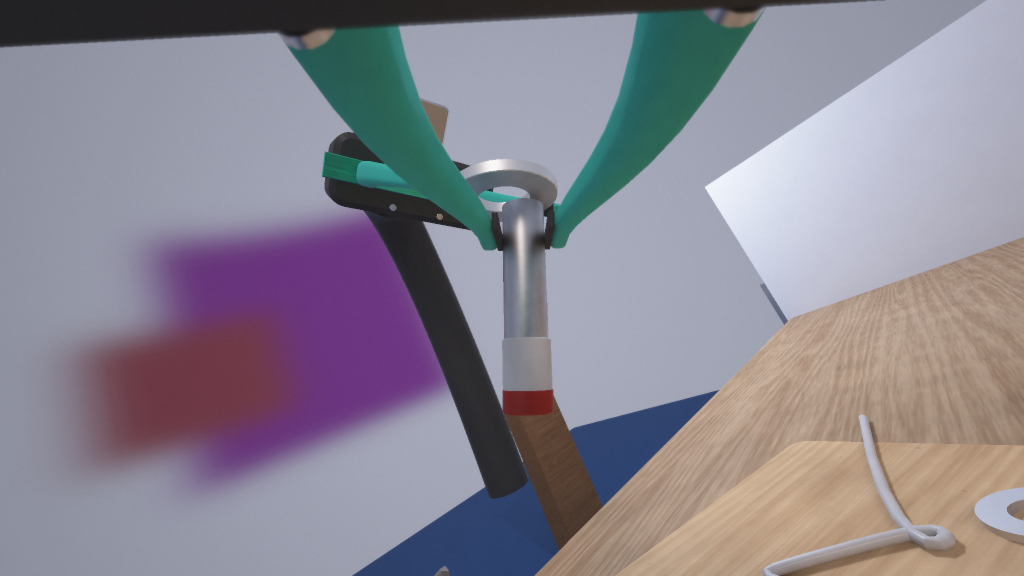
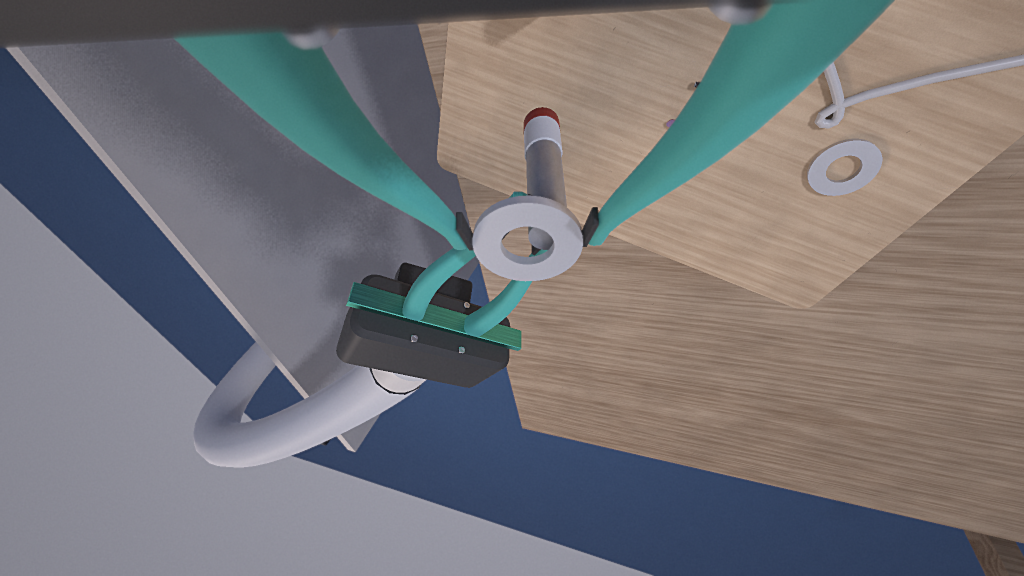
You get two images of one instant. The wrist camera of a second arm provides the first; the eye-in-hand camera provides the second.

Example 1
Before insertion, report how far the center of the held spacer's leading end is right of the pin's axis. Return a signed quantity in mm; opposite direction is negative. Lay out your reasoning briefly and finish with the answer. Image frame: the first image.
Leading end at (503, 199), pin at (522, 207)
Gap along the axis ≈ 1.5 mm
Pushed straight on, it lands at (503, 203)
Its miss has a component of 19.1 px left
Scale that way ≈ 2.34 px/mm
Offset = 19.1 / 2.34 = 8.2 mm
=> -8.2

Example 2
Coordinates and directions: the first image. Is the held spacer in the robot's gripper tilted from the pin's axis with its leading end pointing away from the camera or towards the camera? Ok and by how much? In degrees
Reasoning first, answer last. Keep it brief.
Leading end at (503, 199)
10 mm back along its center line: (501, 178)
If it were straight, that would be at (503, 178)
The difference has a component of 0.3 px away from the camera
At about 1.16 px/mm, that's 0.3 / 1.16 = 0.3 mm
Its back end leans asin(0.3 / 10) = 2° that way, so its leading end points towards the camera
=> 2 deg towards

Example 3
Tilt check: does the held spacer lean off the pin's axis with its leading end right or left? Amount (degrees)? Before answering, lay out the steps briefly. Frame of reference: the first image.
Leading end at (503, 199)
10 mm back along its center line: (501, 178)
If it were straight, that would be at (503, 178)
The difference has a component of 1.2 px left
At about 2.34 px/mm, that's 1.2 / 2.34 = 0.5 mm
Its back end leans asin(0.5 / 10) = 3° that way, so its leading end points right
=> 3 deg right

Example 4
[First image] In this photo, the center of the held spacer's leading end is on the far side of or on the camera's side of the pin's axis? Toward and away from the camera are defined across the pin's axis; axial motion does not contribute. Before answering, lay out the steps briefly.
The first image: leading end at (503, 199), pin at (522, 207)
The second image: leading end at (527, 238), pin at (549, 236)
Let g be the gap along the axis, d the offset away from the first image's camera, and s the offset to the right in the first image
s ≈ -8.2 mm
In the first image it looks 3.3 mm out along the axis: 0.91 g - 0.41 d - 0.01 s = 3.3
In the second image it looks -9.2 mm across the axis (right is positive): 0.59 d + 0.81 s = -9.2
Solving: g = 1.6 mm, d = -4.3 mm
=> camera's side
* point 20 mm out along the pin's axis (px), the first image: (521, 165)
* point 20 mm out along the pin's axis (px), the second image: (551, 273)
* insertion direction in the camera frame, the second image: [0.01, -0.82, 0.57]
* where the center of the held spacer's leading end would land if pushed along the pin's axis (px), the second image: (527, 236)
